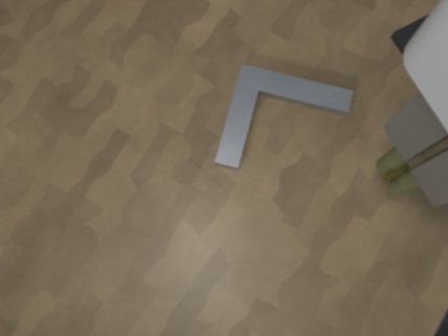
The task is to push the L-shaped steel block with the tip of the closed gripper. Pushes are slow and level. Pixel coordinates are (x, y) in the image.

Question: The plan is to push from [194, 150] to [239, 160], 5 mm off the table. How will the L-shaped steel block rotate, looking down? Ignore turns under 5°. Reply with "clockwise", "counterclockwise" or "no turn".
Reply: counterclockwise
